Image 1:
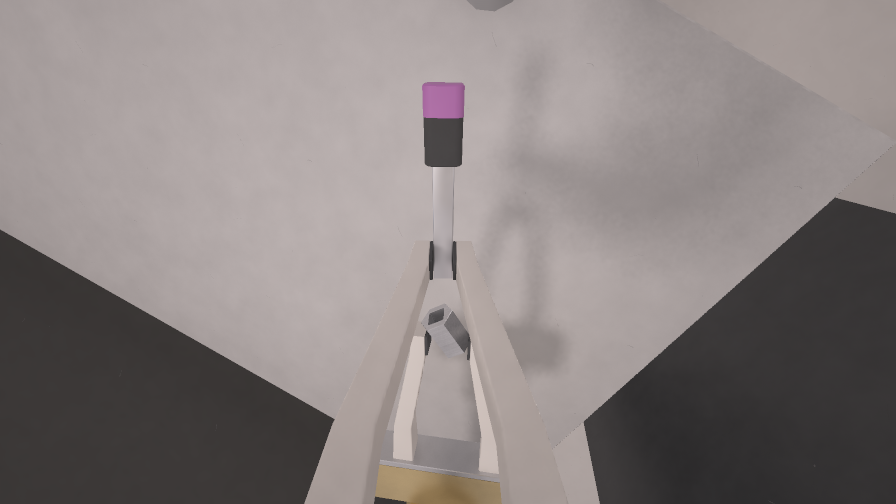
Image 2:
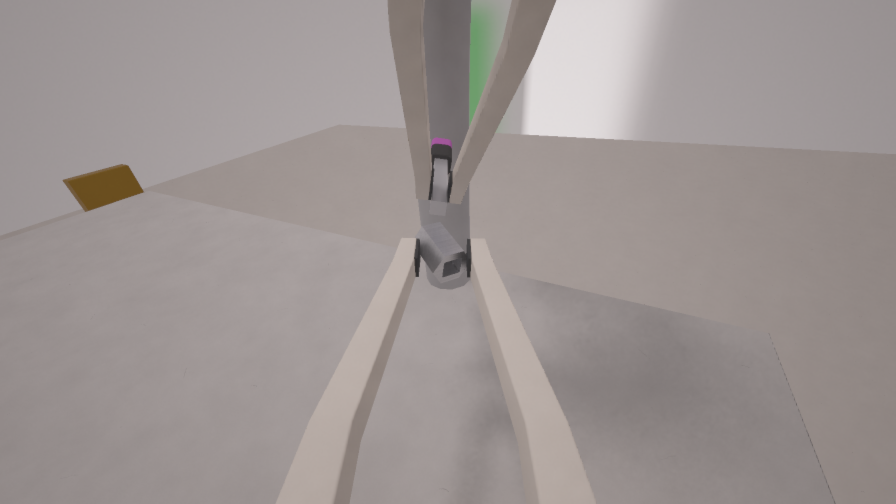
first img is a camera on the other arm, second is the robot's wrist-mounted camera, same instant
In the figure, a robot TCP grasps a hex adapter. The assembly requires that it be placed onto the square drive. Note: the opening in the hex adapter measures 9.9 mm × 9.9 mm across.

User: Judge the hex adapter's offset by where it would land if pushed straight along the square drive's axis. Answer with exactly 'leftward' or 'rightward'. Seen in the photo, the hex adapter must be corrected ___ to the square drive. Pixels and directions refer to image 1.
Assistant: rightward
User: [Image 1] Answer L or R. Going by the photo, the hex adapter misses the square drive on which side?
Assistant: L
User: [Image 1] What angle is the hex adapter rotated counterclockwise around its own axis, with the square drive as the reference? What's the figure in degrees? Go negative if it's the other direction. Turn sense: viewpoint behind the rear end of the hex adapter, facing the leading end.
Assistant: 2.1
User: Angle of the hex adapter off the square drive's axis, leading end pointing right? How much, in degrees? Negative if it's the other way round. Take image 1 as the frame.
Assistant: -29.1
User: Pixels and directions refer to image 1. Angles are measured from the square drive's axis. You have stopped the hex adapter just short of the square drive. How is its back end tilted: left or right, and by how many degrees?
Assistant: Right, 29.1°
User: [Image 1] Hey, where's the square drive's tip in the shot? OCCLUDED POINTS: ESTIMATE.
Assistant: [443, 273]
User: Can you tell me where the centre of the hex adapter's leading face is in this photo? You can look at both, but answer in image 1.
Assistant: [436, 316]
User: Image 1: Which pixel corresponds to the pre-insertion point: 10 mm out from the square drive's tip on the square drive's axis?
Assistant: [443, 289]
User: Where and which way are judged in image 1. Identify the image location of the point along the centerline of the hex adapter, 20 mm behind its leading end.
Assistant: [453, 339]
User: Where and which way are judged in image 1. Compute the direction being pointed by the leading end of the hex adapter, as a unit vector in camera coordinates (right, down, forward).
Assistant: [-0.48, -0.76, -0.44]
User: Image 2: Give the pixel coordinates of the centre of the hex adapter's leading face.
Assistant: [429, 237]
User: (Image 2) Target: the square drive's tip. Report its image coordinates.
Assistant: [438, 208]
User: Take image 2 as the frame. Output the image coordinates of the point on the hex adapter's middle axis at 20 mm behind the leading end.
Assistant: [447, 261]
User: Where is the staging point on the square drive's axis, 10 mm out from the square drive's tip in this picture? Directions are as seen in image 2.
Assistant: [437, 218]
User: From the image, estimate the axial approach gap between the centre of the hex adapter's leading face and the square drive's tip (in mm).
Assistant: 28.8 mm
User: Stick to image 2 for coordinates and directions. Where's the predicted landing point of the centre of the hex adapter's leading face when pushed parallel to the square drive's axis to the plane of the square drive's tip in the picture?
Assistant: [431, 207]
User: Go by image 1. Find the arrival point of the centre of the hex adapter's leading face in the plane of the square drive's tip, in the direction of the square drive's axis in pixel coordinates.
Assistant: [435, 273]
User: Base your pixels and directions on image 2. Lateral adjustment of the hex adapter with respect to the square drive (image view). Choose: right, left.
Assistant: Right
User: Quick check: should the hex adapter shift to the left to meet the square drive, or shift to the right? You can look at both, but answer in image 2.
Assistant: It should shift to the right.
